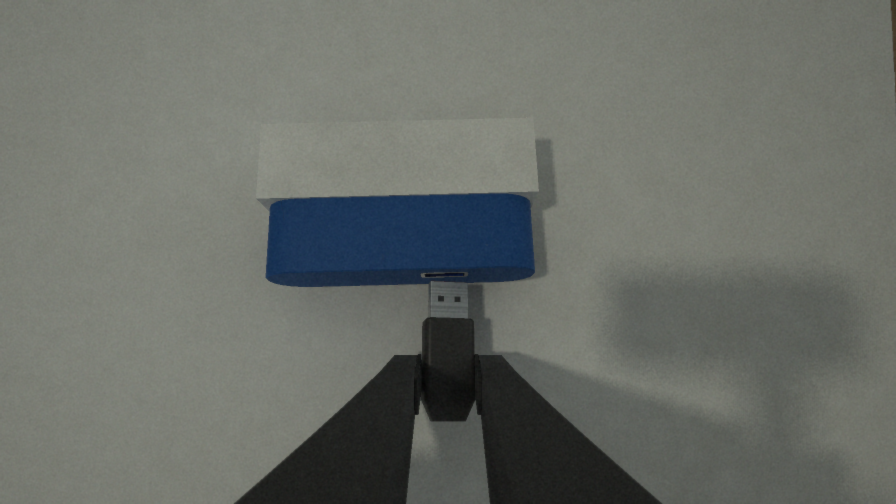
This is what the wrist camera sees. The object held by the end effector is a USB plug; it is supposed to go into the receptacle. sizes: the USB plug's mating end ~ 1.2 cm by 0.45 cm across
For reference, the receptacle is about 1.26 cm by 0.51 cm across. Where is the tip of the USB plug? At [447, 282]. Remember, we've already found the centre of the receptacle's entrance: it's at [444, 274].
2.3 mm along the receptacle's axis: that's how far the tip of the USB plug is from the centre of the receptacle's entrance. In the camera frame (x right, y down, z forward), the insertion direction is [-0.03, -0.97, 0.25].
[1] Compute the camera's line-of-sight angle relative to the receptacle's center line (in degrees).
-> 78

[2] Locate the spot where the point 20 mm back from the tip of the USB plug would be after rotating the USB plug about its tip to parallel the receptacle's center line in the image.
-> [449, 346]

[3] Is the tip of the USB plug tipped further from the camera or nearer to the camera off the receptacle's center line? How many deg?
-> 3° further

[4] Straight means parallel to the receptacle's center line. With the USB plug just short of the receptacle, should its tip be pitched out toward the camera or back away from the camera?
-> Out toward the camera

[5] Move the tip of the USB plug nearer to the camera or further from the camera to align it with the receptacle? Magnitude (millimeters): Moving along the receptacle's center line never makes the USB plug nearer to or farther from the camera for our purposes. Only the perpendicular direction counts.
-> 1.9 mm nearer

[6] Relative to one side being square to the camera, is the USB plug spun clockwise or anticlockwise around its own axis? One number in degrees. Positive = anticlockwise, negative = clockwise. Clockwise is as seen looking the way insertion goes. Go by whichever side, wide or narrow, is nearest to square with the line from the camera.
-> -11

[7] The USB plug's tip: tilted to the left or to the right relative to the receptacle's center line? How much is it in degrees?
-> 2° right

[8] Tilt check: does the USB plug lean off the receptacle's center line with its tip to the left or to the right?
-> right

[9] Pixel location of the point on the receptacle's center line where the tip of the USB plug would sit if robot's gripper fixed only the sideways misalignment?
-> [444, 281]

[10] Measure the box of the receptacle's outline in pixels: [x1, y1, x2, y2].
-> [424, 272, 464, 276]

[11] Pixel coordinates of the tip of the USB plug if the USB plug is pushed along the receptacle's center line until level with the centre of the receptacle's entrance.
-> [447, 275]

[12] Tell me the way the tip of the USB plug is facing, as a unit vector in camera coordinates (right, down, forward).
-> [0.00, -0.96, 0.29]

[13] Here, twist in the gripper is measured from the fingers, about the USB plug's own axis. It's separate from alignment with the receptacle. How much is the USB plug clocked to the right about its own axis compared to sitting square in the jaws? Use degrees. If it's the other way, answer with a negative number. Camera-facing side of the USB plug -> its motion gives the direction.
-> 11

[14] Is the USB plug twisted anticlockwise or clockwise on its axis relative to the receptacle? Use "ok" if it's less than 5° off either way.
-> clockwise

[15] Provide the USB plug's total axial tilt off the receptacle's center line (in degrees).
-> 3
